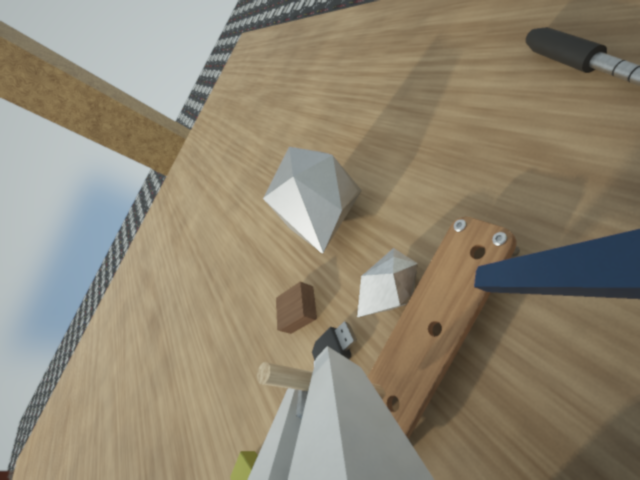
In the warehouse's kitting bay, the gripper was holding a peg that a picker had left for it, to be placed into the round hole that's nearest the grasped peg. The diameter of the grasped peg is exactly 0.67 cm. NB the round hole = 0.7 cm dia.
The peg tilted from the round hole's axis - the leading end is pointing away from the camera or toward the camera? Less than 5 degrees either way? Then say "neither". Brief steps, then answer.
Leading end at (383, 394)
50 mm back along its center line: (298, 379)
If it were straight, that would be at (295, 381)
The difference has a component of 2.0 px toward the camera
At about 1.85 px/mm, that's 2.0 / 1.85 = 1.1 mm
Its back end leans asin(1.1 / 50) = 1° that way, so its leading end points away from the camera
Answer: neither

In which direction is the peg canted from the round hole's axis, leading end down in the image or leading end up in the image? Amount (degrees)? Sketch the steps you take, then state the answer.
Leading end at (383, 394)
50 mm back along its center line: (298, 379)
If it were straight, that would be at (295, 381)
The difference has a component of 2.7 px up in the image
At about 3.09 px/mm, that's 2.7 / 3.09 = 0.9 mm
Its back end leans asin(0.9 / 50) = 1° that way, so its leading end points down in the image
Answer: 1 degree down
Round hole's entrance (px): (393, 403)
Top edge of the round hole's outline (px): (393, 395)
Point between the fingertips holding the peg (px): (323, 376)
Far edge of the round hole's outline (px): (386, 402)
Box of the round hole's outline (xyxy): [386, 395, 399, 412]
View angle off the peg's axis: 36 degrees
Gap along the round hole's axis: 8.3 mm
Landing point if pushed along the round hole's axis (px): (394, 395)
